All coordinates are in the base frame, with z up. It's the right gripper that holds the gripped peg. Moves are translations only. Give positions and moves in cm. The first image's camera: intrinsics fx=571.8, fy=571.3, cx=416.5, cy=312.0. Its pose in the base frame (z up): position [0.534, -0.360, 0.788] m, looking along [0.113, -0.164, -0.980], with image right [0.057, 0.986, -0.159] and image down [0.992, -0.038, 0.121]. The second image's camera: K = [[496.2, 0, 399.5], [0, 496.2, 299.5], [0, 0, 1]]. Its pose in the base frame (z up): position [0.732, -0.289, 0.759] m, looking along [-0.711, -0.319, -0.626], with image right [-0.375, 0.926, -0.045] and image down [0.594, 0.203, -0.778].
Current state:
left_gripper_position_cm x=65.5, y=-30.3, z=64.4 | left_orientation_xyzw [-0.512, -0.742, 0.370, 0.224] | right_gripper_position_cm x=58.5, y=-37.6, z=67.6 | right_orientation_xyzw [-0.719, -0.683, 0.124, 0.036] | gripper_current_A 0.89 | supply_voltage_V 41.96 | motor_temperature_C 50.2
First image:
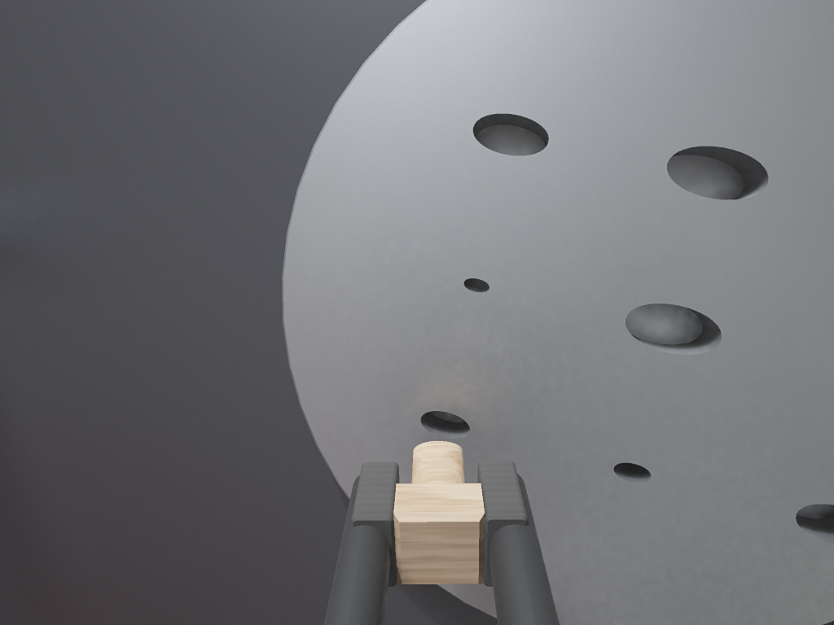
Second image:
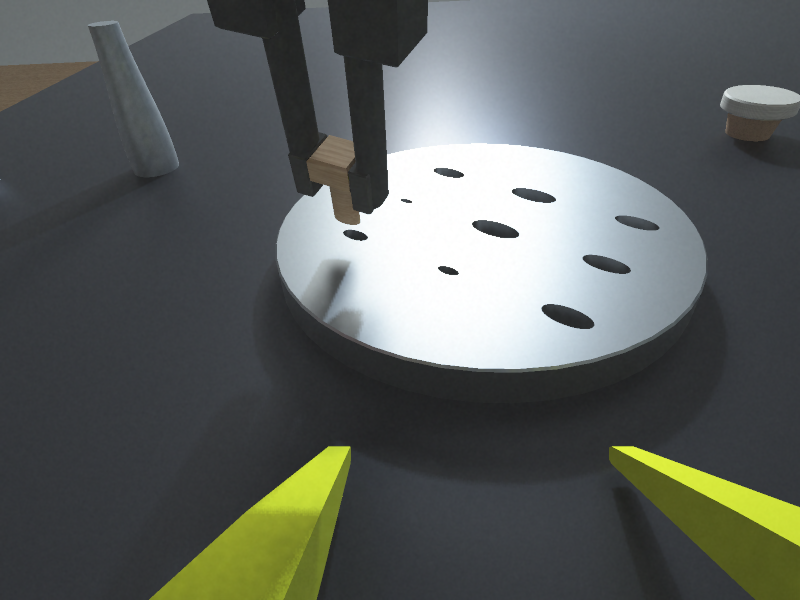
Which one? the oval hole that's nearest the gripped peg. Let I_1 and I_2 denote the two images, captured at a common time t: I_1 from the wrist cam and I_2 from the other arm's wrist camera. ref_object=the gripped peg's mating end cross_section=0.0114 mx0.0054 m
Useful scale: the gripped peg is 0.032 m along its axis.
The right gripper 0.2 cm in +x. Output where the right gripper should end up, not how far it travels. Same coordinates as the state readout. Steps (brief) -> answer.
Now at x=58.5, y=-37.6, z=67.6
Move by x=0.2, y=0.0, z=0.0
x: 58.5 + 0.2 = 58.7
y: -37.6 + 0.0 = -37.6
z: 67.6 + 0.0 = 67.6
=> x=58.7, y=-37.6, z=67.6
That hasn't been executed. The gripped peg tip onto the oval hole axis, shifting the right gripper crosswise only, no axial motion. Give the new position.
x=58.2, y=-37.5, z=67.6
